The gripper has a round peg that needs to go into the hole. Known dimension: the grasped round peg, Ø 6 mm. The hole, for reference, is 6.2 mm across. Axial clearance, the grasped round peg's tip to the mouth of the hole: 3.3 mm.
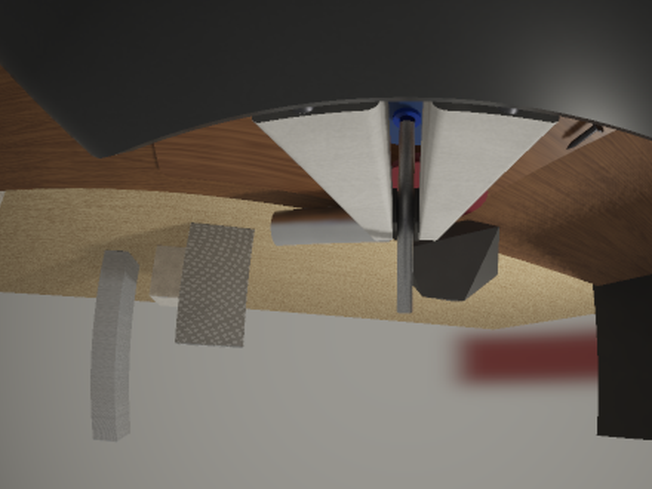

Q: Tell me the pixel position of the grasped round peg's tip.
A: (407, 123)
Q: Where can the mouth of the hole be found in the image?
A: (407, 120)
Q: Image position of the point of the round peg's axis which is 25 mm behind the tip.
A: (406, 185)
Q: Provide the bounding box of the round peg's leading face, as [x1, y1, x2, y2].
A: [399, 120, 415, 126]
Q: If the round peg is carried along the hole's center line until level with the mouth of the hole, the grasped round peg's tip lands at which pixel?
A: (407, 117)
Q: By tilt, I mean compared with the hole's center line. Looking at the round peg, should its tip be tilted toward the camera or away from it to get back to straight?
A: away
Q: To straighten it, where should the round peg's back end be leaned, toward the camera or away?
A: It should be leaned toward the camera.
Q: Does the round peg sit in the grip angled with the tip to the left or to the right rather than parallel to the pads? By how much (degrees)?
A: 0.8° right
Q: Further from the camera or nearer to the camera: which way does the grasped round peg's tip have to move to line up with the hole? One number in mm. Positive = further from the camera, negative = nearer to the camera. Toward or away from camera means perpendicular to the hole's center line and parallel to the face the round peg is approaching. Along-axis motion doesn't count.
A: 2.0
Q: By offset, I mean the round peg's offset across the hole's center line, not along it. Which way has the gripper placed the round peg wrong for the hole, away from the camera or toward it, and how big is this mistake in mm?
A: Toward the camera, 2.0 mm.
